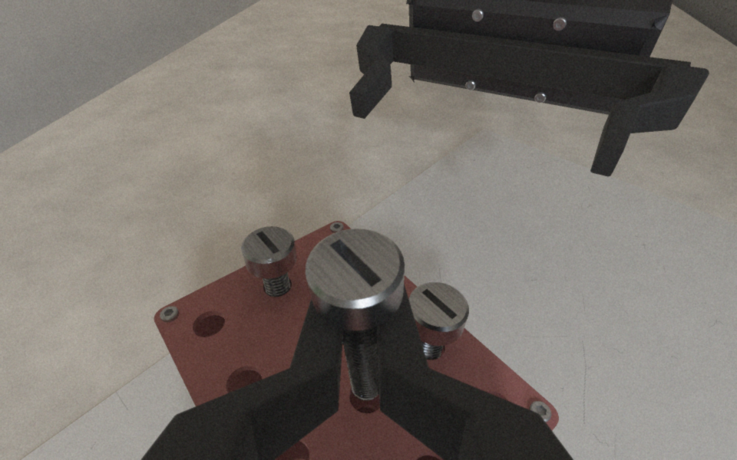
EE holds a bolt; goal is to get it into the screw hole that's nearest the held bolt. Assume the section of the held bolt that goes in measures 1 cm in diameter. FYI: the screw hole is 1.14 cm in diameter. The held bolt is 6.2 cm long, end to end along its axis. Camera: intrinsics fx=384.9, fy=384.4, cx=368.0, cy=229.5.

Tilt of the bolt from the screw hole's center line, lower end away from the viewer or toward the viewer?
Away
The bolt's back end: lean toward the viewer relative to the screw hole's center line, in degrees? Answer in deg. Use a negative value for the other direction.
5
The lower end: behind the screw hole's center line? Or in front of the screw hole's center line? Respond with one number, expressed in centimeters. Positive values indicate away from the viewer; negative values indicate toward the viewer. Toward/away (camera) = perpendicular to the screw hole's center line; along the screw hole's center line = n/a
-0.02
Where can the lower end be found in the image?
(366, 384)
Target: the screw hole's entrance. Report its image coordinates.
(366, 395)
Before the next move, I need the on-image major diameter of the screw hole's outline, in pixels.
35 px
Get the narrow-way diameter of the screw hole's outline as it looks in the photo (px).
35 px
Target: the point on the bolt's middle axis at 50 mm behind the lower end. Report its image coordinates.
(357, 295)
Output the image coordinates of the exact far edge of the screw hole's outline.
(367, 378)
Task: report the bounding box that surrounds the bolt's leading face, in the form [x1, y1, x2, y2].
[351, 369, 382, 400]
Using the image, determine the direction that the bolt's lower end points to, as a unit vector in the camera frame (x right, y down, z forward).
[0.03, 0.67, 0.74]
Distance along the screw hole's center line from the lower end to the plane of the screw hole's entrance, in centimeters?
0.81 cm
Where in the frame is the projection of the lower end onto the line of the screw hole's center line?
(367, 383)
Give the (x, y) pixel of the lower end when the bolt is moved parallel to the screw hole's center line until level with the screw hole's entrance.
(366, 396)
